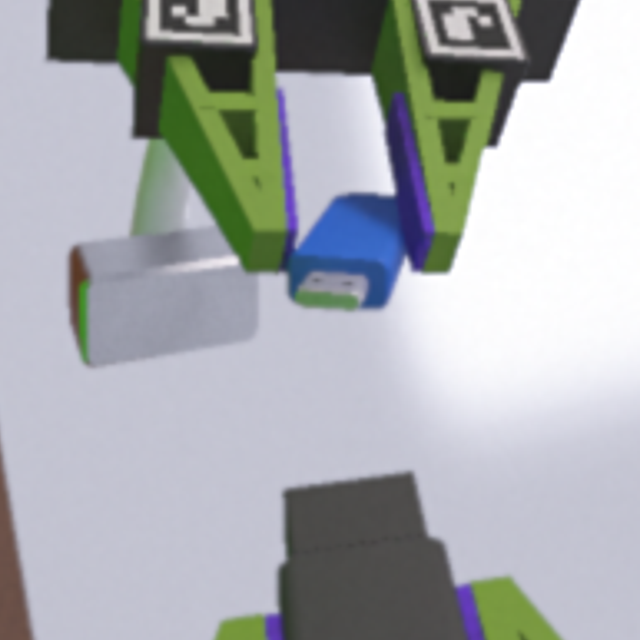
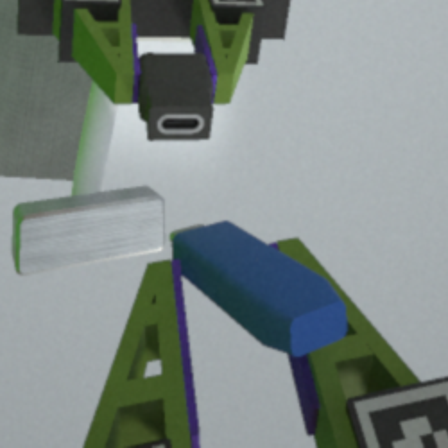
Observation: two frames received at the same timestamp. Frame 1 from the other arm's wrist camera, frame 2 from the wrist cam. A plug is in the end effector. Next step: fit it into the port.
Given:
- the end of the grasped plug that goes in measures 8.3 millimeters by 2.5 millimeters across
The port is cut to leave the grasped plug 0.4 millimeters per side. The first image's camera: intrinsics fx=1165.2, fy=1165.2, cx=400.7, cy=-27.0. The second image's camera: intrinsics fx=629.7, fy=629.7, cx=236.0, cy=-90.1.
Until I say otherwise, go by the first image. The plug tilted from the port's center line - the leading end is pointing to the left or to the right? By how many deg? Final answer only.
Left, 14°
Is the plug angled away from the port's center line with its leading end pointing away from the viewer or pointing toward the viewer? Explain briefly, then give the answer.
Leading end at (327, 300)
30 mm back along its center line: (364, 234)
If it were straight, that would be at (301, 155)
The difference has a component of 71.4 px away from the viewer
At about 5.35 px/mm, that's 71.4 / 5.35 = 13.3 mm
Its tail end leans asin(13.3 / 30) = 26° that way, so its leading end points toward the viewer
Answer: Toward
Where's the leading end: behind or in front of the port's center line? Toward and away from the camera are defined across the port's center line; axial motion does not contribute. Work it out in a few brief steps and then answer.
The first image: leading end at (327, 300), port at (349, 507)
The second image: leading end at (186, 233), port at (180, 123)
Let g be the gap along the axis, d the offset away from the first image's camera, and s the offset to the right in the first image
s ≈ 1.7 mm
In the first image it looks 23.4 mm out along the axis: 0.8 g - 0.61 d = 23.4
In the second image it looks -2.9 mm across the axis (right is positive): 0.37 d + 0.93 s = -2.9
Solving: g = 20.0 mm, d = -12.1 mm
Answer: In front
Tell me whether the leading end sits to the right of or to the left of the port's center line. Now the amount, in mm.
Right, 1.7 mm
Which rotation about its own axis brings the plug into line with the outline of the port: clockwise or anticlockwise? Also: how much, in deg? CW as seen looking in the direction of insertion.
Clockwise, 1°
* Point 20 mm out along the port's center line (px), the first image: (326, 373)
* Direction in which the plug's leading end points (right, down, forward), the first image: [-0.12, 0.05, -0.99]
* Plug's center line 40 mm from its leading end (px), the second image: (299, 314)
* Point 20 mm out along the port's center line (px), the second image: (191, 183)
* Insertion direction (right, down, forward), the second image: [-0.20, -0.29, 0.94]
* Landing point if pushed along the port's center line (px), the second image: (176, 167)
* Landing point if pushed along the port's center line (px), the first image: (351, 431)
